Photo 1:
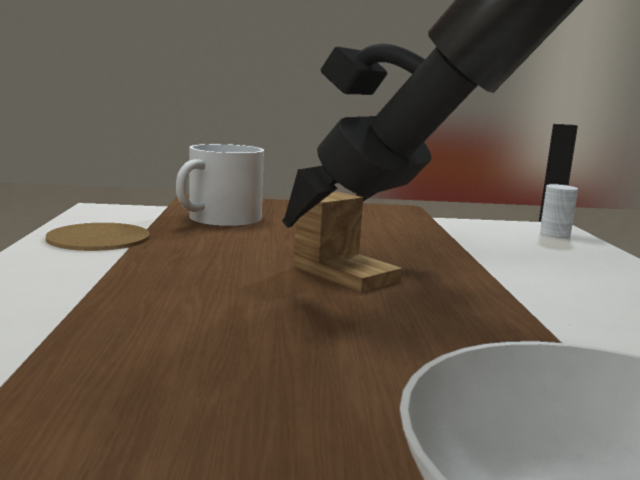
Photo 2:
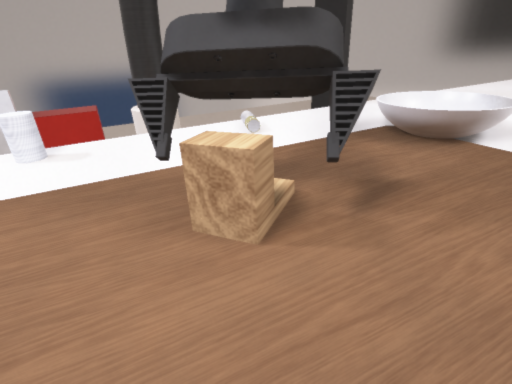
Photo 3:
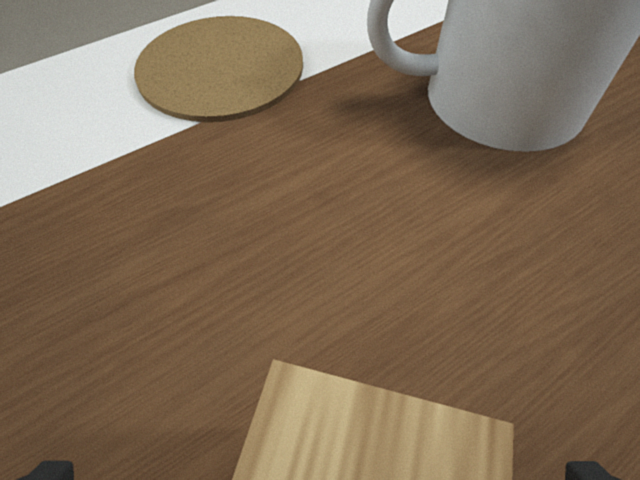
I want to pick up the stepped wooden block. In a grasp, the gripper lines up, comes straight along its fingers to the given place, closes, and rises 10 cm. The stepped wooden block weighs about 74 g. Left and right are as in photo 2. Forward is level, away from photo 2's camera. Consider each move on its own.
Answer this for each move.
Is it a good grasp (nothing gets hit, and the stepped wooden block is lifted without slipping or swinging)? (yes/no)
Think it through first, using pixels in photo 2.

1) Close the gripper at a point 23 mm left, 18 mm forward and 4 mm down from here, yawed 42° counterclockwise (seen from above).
Open fingertips: (135, 175) and (271, 143)
Their height above the table: 46 mm
Way in: clear.
The fingers overlap it by 15 mm from their tips.
They meet a corner or a slope.
That's too steep for friction to hold.
Answer: no

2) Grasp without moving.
Open fingertips: (167, 159) and (327, 160)
Their height above the table: 50 mm
Way in: clear.
The fingers overlap it by 19 mm from their tips.
Width at the pads: 52 mm
Once gripped, the pads press on it about 5° from head-on.
Weight: about 74 g
Center of mass: (237, 187)
The pads can hold that.
Answer: yes

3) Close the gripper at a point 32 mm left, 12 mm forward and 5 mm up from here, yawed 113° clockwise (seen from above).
Open fingertips: (130, 175) and (238, 130)
Their height above the table: 55 mm
Way in: clear.
The fingers overlap it by 13 mm from their tips.
Width at the pads: 32 mm
Once gripped, the pads press on it about 5° from head-on.
Weight: about 74 g
Center of mass: (237, 187)
The pads can hold that.
Answer: yes

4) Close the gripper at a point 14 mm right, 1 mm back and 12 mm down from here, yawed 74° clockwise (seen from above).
Open fingertips: (256, 153) and (285, 217)
Their height above the table: 37 mm
Way in: clear.
The fingers overlap it by 10 mm from their tips.
They meet a corner or a slope.
That's too steep for friction to hold.
Answer: no

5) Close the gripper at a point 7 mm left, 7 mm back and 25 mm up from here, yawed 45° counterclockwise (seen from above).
Open fingertips: (138, 140) and (293, 109)
Their height above the table: 75 mm
Way in: clear.
Between the pads: nothing. They close 14 mm short of it.
Answer: no
